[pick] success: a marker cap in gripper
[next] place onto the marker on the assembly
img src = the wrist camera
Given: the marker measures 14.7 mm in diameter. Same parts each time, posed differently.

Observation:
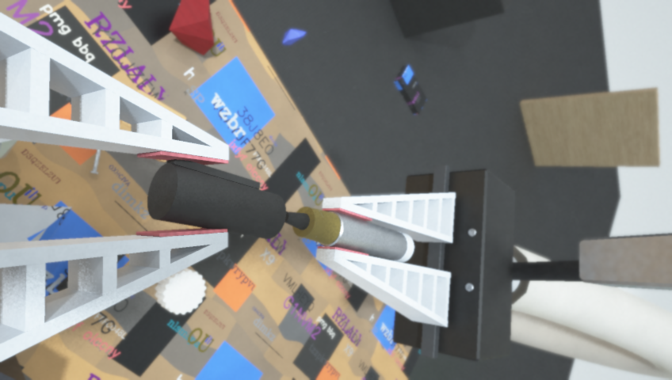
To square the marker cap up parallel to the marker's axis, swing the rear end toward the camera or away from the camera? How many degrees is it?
away, 1 deg
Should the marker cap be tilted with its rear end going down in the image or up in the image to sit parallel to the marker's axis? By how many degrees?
up, 1 deg
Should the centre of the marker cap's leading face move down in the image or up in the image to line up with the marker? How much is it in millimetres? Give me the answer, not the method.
up, 1 mm
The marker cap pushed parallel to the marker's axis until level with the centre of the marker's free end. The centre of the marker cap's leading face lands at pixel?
(288, 221)

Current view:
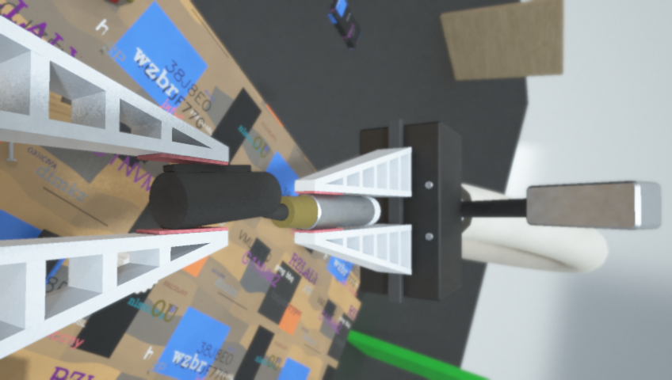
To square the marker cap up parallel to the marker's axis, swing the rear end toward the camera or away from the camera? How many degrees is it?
away, 1 deg
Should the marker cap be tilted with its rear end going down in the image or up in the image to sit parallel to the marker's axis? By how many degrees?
up, 5 deg
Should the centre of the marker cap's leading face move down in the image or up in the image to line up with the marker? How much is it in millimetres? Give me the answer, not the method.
down, 7 mm
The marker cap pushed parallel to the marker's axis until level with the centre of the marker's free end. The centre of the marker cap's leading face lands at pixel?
(265, 193)

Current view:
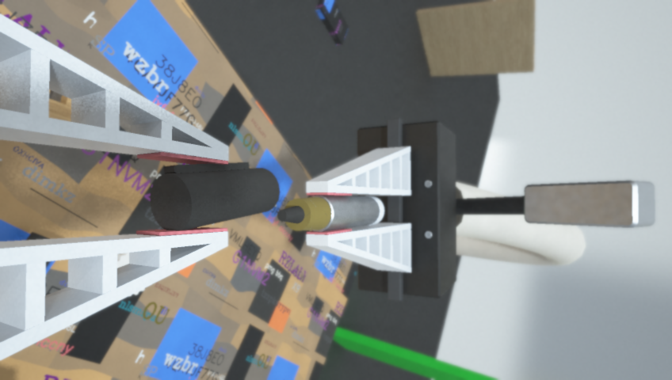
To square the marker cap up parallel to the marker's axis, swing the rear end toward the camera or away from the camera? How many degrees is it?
0 deg
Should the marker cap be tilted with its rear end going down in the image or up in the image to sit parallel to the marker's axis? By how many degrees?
up, 6 deg
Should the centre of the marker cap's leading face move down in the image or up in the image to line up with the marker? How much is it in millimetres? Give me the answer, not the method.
down, 10 mm
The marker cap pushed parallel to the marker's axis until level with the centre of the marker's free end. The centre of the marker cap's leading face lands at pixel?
(265, 190)

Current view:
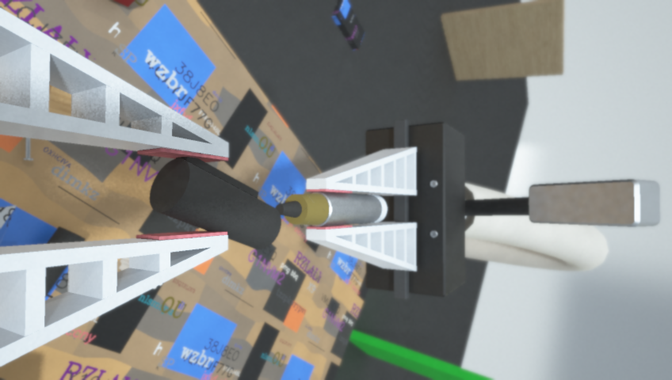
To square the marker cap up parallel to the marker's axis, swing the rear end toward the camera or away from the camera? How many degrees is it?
toward, 1 deg
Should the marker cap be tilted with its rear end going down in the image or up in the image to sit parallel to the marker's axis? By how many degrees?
down, 19 deg
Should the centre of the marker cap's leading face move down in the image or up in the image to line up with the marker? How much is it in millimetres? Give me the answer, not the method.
up, 7 mm
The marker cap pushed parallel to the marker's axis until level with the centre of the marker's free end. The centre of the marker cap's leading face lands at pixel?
(280, 226)
